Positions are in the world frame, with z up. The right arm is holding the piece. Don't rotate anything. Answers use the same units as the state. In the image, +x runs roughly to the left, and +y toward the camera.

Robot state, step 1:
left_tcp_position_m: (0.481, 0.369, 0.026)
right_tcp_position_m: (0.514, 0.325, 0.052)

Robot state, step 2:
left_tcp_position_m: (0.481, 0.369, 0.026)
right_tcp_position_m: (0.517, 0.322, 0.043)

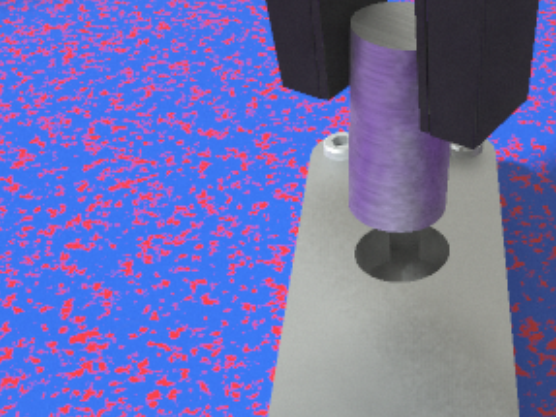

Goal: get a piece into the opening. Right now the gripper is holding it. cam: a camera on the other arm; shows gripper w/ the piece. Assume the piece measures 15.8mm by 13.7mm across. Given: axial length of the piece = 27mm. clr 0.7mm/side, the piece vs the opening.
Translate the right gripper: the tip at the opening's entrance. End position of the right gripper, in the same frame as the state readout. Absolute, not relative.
(0.517, 0.313, 0.027)
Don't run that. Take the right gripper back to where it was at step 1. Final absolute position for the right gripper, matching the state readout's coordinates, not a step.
(0.514, 0.325, 0.052)
